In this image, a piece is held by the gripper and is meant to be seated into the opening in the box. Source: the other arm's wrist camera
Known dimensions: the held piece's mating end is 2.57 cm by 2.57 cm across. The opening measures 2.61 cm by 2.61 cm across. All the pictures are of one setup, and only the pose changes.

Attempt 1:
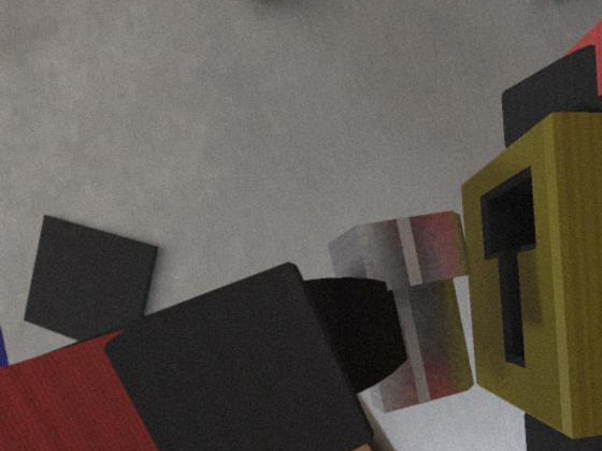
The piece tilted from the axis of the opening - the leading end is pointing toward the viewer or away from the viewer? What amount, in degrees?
Away, 7 deg
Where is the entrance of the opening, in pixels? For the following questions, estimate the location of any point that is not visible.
(508, 274)

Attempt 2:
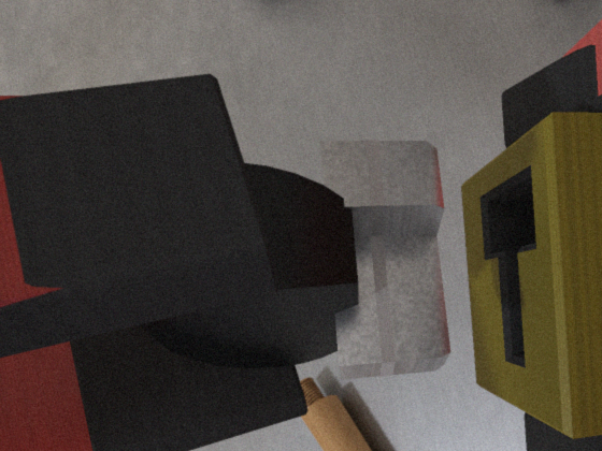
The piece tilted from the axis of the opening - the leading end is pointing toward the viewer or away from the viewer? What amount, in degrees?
Toward, 2 deg
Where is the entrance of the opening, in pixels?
(508, 274)

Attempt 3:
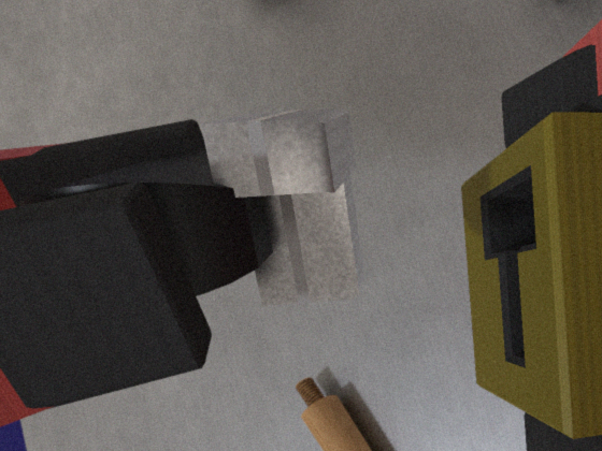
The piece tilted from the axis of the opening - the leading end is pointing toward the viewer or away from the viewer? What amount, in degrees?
Toward, 11 deg
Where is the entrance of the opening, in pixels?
(508, 274)
